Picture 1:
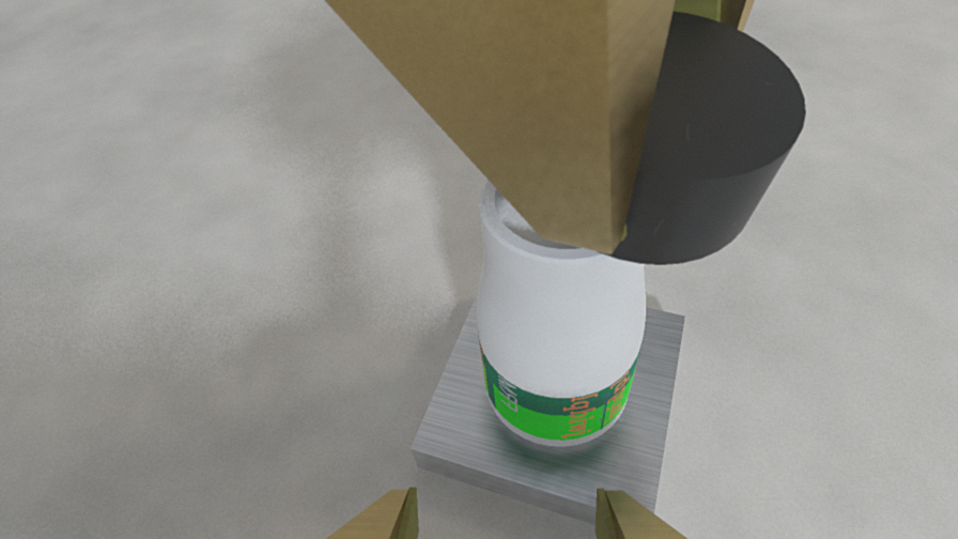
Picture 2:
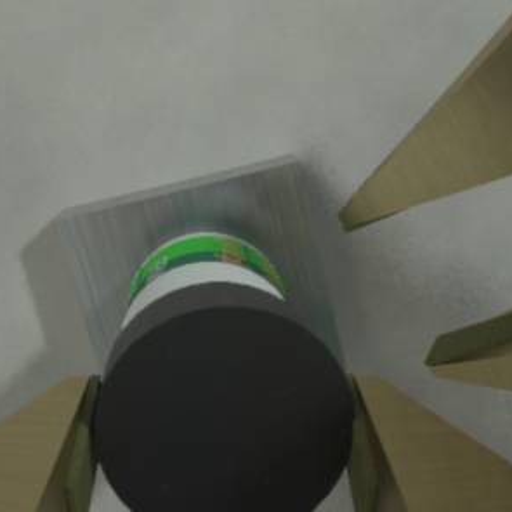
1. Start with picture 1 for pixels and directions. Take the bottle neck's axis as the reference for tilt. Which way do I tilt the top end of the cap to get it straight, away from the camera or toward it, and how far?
Away from the camera, 4 degrees

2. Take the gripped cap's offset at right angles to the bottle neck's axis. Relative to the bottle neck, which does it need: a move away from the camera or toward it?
away

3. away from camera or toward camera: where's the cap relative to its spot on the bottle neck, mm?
toward camera, 5.2 mm

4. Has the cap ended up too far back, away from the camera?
No

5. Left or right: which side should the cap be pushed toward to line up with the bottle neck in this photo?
left

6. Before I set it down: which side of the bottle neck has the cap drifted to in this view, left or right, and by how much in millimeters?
Right, 12.6 millimeters

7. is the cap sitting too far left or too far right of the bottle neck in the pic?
too far right

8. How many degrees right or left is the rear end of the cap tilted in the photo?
6° right.

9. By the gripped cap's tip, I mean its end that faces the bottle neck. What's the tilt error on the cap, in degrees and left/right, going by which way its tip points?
6° left
